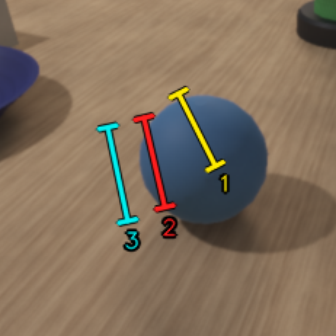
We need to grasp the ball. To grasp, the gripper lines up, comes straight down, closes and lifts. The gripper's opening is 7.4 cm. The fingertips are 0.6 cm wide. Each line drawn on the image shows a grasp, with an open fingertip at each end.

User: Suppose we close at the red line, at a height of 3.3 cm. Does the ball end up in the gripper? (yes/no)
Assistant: no
